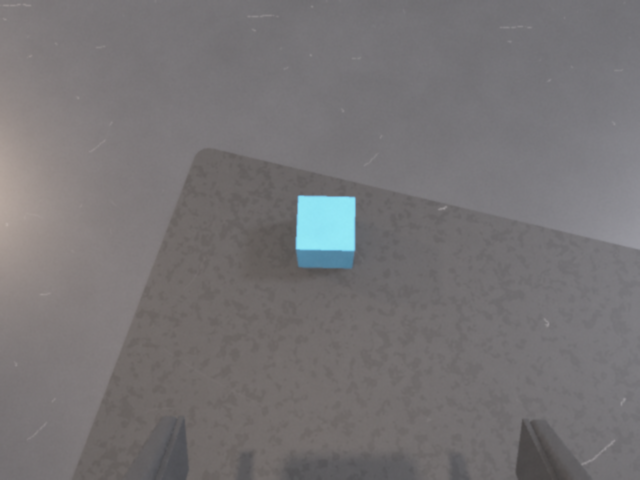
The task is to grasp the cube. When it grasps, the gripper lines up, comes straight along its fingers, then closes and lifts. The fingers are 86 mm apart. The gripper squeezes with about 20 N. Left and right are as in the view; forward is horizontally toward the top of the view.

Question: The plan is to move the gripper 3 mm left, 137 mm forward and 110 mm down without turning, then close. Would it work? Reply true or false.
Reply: false
